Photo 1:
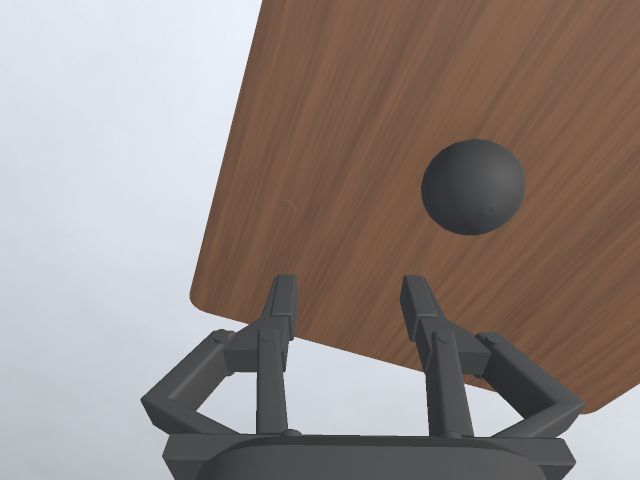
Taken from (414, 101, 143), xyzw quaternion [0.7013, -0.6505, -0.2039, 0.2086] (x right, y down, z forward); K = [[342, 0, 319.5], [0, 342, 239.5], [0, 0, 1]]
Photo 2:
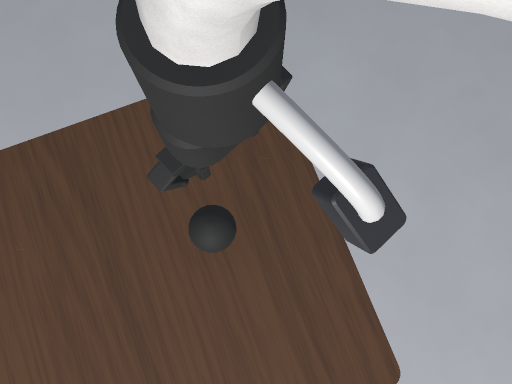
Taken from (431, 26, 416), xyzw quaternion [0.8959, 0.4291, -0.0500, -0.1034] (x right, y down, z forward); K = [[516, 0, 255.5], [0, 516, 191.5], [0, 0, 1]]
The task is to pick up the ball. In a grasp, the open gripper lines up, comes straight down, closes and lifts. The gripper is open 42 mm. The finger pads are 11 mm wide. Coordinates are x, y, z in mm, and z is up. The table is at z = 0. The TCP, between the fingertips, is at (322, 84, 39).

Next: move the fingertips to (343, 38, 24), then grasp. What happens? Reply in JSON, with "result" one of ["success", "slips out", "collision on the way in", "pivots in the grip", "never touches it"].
{"result": "slips out"}
